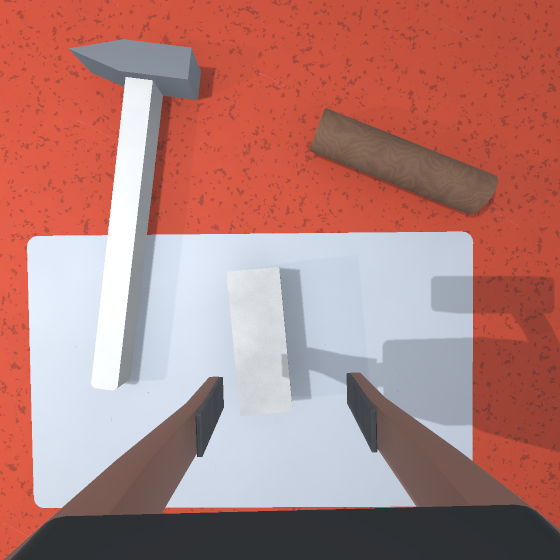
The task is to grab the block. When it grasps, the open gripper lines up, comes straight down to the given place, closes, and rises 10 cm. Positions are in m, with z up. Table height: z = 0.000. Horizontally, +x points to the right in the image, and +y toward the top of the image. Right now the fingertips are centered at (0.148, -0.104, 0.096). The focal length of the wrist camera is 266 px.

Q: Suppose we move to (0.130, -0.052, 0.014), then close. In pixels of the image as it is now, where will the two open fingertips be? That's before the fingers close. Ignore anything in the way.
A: (222, 285) and (299, 282)

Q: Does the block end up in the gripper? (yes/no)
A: yes
